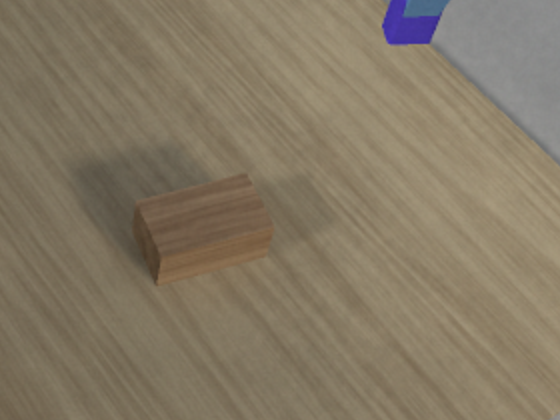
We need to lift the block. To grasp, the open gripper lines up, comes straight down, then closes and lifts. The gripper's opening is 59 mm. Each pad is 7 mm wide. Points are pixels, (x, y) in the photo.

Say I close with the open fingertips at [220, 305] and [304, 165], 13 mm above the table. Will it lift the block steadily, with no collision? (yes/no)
no
